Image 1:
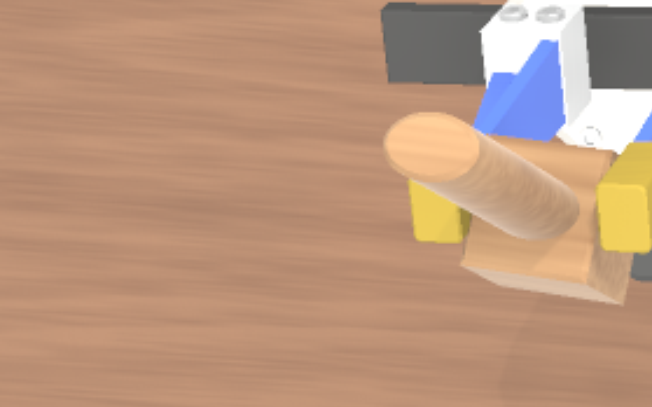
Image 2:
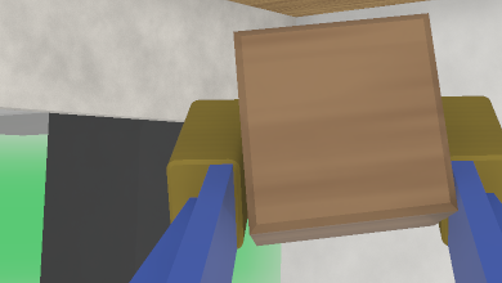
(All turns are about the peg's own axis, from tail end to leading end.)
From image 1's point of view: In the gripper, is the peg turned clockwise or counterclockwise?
Clockwise
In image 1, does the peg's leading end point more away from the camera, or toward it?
Toward
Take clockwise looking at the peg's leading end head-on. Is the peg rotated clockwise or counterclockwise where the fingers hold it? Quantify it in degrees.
6° clockwise
